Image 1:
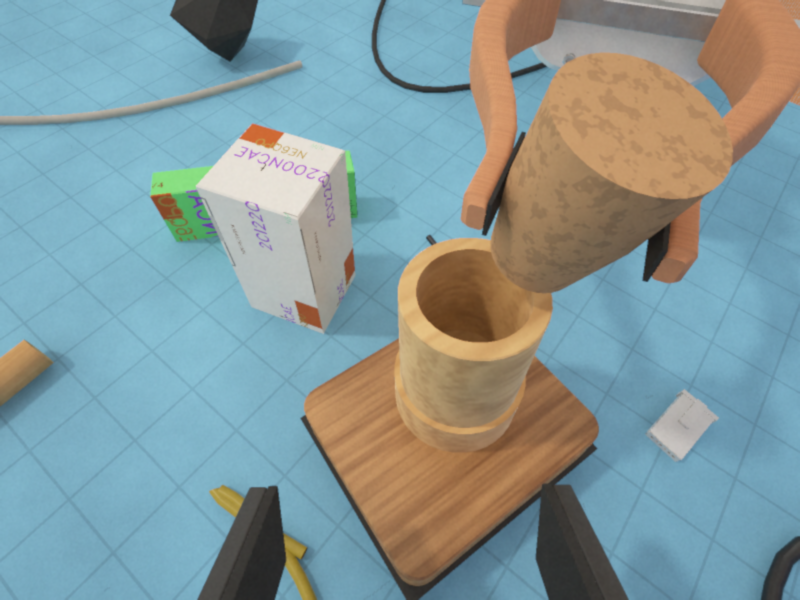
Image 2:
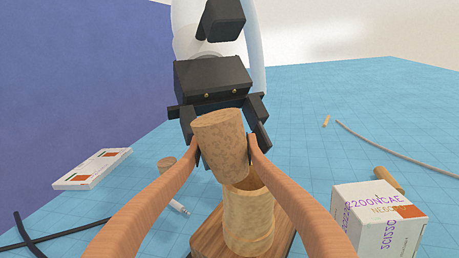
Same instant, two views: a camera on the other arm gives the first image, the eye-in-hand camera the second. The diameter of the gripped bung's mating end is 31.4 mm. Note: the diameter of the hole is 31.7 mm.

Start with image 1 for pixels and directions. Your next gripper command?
Tilt the gripped bung's back end 12° left and 8° away from the camera, pivoting on its leading end. Move the gripped bung 0.0124 m left and 0.0093 m toward the camera. Then slide it straight in.
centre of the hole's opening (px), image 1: (474, 292)
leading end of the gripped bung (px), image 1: (535, 251)
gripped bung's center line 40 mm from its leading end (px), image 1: (627, 136)
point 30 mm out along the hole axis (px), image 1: (490, 208)
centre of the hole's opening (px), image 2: (248, 176)
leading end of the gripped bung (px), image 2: (232, 174)
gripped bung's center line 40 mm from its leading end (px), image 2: (216, 122)
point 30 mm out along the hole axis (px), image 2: (248, 142)
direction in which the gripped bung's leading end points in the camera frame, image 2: [0.26, 0.91, 0.31]
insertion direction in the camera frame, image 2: [0.04, 0.90, 0.43]
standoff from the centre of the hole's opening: 0.0108 m
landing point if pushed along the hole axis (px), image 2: (233, 186)
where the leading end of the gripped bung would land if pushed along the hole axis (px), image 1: (526, 277)
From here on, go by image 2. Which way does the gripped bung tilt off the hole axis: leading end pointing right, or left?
right
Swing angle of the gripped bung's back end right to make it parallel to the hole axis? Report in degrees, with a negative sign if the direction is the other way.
13
